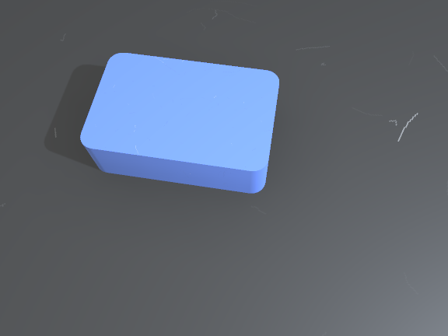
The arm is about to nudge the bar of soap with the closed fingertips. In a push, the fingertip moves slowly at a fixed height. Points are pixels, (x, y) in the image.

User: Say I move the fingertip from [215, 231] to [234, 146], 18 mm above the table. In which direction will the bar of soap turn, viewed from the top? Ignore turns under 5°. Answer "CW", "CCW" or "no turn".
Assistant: CCW
